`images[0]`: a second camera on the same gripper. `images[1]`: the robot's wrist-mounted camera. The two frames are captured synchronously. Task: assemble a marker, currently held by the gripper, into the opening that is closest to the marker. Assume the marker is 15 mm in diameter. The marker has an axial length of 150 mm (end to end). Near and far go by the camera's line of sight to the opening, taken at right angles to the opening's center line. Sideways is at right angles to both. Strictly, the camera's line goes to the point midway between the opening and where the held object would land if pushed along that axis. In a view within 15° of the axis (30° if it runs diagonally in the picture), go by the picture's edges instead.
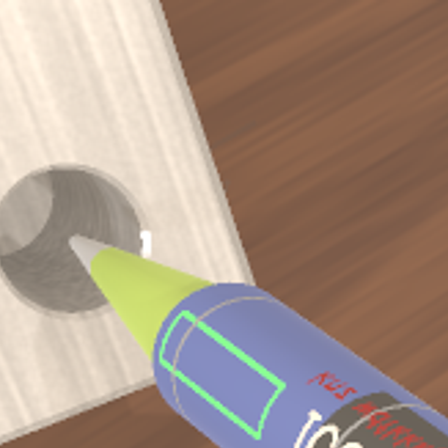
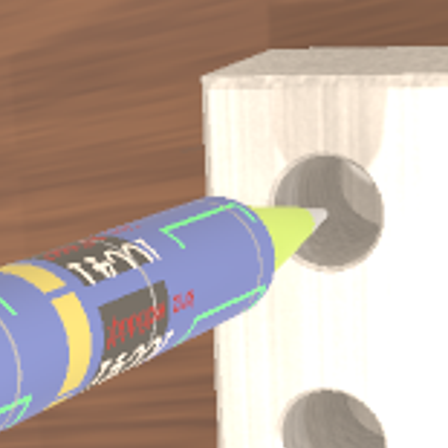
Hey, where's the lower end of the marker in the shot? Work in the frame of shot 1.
(76, 241)
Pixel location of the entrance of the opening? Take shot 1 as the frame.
(73, 243)
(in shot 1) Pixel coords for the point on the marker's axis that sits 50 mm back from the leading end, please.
(300, 410)
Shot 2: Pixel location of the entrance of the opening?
(324, 213)
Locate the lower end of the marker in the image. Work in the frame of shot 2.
(322, 214)
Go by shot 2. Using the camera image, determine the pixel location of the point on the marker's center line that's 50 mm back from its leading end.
(164, 279)
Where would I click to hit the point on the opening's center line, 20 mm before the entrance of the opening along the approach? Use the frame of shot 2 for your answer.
(266, 247)
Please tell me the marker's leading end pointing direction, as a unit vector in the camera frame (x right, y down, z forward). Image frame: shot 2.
[0.55, -0.25, 0.80]
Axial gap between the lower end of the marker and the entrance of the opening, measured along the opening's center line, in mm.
0.2 mm
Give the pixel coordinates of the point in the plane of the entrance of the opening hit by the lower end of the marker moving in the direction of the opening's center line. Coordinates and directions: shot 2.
(322, 213)
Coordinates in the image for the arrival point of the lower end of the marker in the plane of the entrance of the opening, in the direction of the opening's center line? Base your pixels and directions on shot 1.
(75, 241)
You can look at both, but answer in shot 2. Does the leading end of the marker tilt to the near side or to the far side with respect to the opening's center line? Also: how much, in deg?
far side, 3 degrees
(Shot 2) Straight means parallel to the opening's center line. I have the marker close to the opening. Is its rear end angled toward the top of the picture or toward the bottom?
Top
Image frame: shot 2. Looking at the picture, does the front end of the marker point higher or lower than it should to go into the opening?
lower
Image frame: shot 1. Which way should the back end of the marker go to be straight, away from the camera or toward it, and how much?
Toward the camera, 3 degrees.
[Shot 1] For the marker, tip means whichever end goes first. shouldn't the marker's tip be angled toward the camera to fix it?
no
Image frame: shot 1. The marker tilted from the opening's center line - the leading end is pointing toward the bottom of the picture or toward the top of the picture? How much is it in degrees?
up, 3 degrees
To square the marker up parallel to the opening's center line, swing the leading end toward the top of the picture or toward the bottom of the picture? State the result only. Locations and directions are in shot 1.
down
